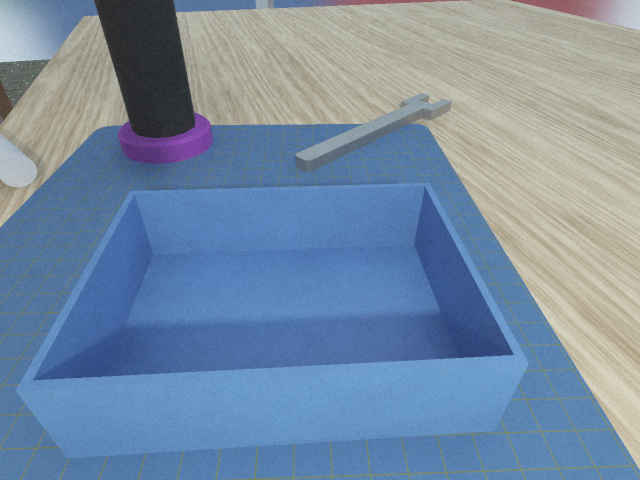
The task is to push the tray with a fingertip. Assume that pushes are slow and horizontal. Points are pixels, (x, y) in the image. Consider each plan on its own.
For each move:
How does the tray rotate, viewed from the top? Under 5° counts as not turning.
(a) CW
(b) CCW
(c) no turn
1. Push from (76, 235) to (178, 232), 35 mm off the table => a
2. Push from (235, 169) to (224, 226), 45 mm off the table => b
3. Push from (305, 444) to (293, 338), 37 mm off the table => c
